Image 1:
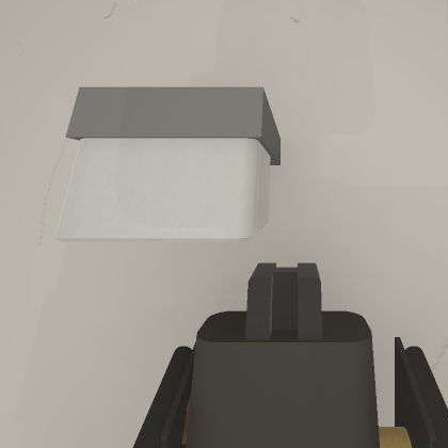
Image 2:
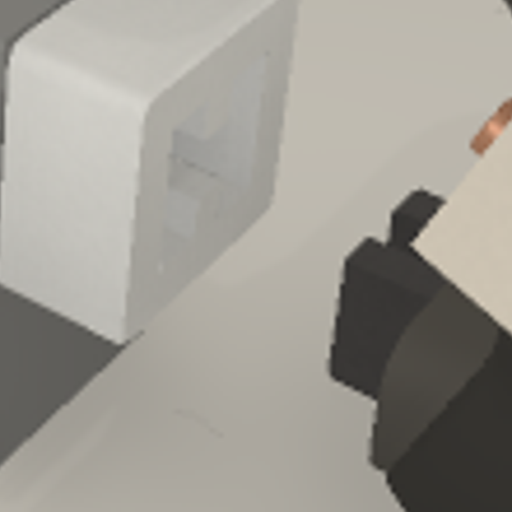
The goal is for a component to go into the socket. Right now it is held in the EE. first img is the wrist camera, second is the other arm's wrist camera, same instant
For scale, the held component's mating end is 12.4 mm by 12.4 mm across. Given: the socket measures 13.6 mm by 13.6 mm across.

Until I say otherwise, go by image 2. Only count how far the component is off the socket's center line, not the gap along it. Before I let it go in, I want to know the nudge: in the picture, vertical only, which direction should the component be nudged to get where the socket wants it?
Up

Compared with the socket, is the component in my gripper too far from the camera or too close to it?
It's too far from the camera.

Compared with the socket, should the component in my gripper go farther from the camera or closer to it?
It should go closer to the camera.

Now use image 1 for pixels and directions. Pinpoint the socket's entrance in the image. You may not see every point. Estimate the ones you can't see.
[183, 230]

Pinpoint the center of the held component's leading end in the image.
[286, 269]

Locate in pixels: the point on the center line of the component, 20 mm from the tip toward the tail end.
[284, 411]

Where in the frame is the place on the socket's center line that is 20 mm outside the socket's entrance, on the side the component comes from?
[161, 411]

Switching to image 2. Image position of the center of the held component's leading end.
[370, 280]

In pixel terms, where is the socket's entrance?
[213, 161]

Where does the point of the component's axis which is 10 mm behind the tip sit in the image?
[478, 330]

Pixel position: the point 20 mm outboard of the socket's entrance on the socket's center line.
[444, 266]

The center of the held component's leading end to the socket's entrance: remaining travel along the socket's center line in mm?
8 mm

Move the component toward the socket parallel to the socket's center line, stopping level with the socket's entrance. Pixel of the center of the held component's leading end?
[285, 240]

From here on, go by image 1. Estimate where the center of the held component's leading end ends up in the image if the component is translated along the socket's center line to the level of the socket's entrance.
[286, 221]
